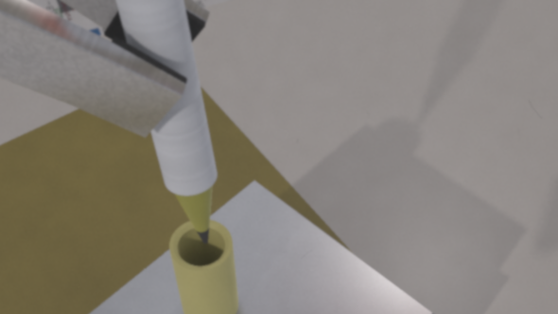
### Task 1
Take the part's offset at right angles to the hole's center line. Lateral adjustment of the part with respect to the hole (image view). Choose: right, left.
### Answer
Left
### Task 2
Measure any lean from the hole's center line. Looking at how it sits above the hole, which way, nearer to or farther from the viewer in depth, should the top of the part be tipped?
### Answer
Toward the viewer
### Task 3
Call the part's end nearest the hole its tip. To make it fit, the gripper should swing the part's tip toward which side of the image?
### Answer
Left
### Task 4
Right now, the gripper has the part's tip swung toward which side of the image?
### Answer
Right
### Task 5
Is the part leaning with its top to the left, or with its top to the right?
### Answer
Top to the left
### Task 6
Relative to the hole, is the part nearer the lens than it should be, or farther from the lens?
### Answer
Nearer
